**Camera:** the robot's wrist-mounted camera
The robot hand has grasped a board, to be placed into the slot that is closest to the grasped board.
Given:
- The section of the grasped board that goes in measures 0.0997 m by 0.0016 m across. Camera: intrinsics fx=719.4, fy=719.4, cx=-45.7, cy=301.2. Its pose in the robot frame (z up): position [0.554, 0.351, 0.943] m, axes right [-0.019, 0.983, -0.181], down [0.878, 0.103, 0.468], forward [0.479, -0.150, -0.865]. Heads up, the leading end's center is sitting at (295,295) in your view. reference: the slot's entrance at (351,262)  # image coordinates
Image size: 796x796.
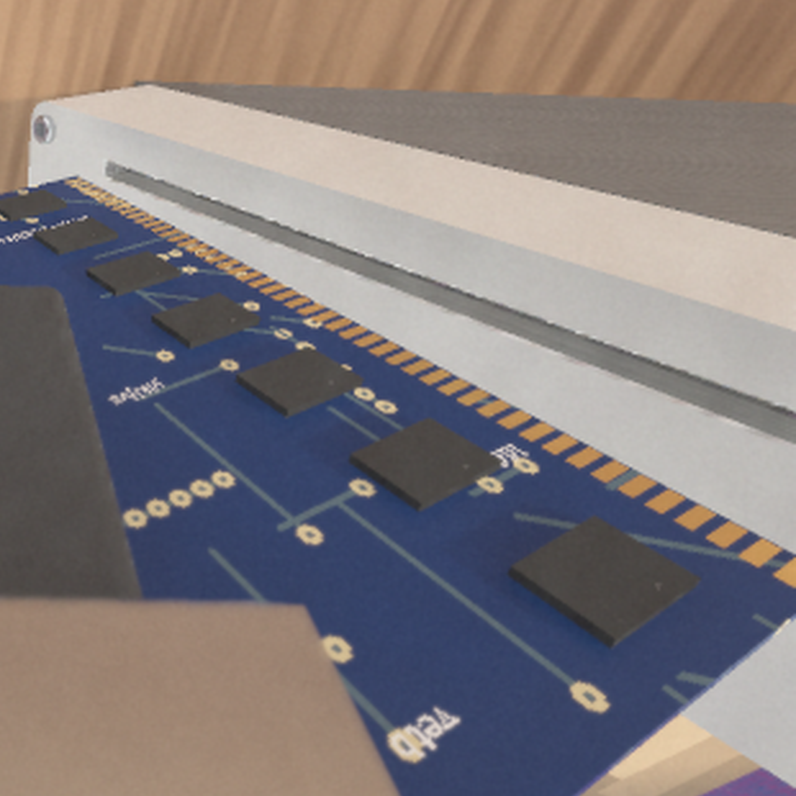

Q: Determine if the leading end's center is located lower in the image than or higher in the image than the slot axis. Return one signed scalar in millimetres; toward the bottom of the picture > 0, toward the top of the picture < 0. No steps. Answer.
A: 1.3
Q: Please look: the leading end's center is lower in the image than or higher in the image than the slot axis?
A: Lower
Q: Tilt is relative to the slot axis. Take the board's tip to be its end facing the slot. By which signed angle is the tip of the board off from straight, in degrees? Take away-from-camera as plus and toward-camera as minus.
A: -8°
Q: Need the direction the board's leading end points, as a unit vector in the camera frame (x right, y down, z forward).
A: [0.90, -0.26, 0.34]
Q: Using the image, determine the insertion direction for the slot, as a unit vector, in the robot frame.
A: [-0.01, 0.73, -0.68]
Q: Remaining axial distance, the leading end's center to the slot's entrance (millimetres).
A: 15.8 mm
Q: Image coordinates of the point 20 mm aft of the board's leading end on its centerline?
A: (171,338)
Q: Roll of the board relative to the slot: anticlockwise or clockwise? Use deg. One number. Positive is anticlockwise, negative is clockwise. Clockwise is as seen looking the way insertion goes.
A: 0
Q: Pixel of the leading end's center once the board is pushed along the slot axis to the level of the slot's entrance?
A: (365,267)
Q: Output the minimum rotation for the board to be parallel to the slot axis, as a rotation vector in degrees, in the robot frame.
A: [-7, -3, -3]
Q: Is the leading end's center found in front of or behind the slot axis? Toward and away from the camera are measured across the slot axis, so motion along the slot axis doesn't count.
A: In front
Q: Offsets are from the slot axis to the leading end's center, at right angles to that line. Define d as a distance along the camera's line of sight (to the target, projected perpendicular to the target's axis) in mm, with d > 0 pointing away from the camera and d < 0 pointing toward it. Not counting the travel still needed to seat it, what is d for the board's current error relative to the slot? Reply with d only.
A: -1.5
